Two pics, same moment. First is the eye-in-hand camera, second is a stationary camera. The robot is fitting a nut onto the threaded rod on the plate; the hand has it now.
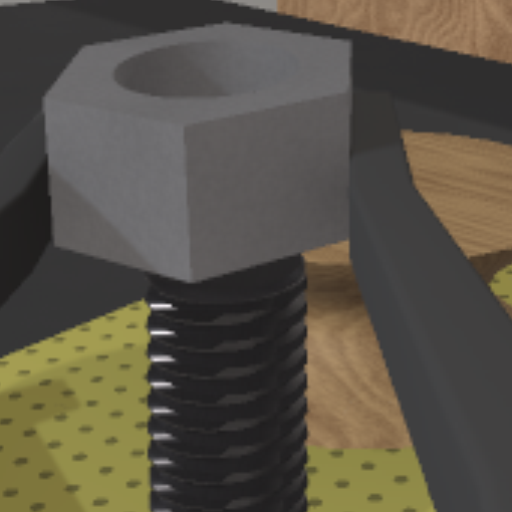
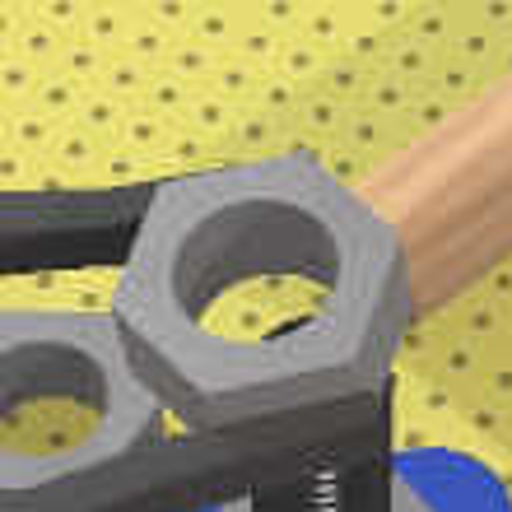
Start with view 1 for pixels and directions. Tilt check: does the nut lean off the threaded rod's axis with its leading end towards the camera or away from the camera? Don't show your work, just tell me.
away
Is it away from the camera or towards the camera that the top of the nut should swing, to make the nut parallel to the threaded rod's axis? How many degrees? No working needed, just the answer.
away, 6°
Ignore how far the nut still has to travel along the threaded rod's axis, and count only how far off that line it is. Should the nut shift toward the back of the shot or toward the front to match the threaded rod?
Toward the back
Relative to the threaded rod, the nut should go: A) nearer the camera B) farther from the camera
B
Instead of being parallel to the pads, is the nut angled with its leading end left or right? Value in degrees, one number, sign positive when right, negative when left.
0
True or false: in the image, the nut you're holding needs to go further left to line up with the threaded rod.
False
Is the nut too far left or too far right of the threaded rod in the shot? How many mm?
Left, 1.4 mm
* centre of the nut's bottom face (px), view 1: (213, 208)
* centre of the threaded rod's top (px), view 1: (226, 261)
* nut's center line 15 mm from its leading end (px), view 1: (208, 84)
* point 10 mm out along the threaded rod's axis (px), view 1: (226, 181)
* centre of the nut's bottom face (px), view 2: (272, 342)
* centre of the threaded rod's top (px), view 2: (318, 374)
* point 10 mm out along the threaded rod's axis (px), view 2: (318, 333)
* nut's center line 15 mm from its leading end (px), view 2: (257, 278)
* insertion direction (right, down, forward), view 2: [0.00, 0.52, 0.86]
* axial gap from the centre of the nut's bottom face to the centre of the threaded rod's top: 8.6 mm
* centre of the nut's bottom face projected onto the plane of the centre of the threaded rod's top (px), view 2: (274, 377)
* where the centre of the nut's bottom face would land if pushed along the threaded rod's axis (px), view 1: (214, 279)
